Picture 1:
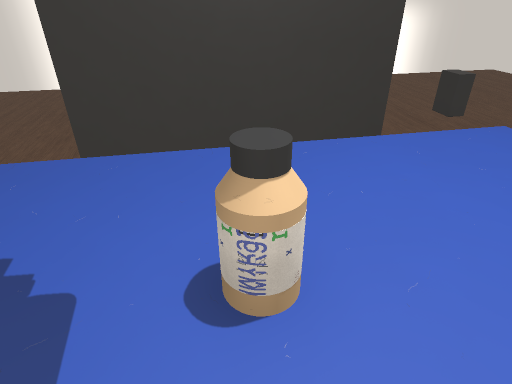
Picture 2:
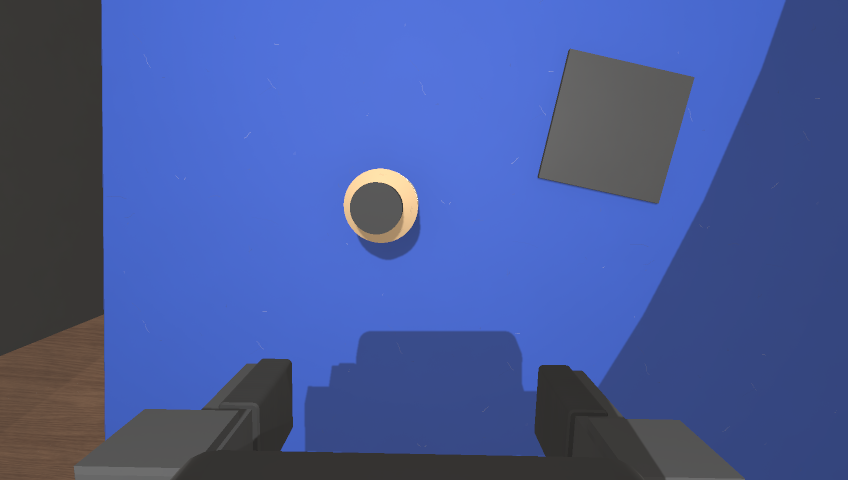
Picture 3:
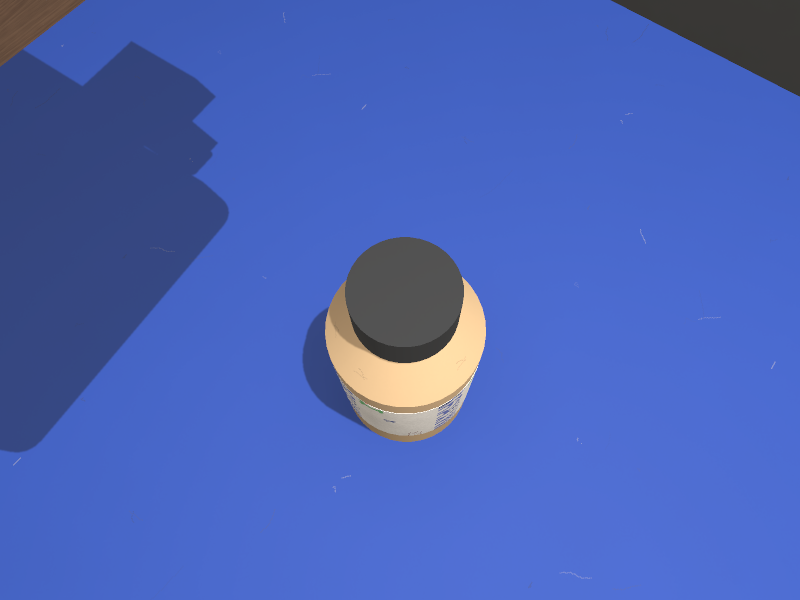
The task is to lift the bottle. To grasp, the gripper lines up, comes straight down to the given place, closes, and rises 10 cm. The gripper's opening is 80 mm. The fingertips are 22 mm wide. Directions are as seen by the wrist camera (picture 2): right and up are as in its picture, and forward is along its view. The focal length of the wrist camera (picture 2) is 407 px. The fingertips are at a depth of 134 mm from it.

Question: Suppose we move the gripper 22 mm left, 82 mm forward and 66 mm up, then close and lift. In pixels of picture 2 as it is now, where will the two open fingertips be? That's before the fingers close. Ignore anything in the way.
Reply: (301, 211) and (452, 215)

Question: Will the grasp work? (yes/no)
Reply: no
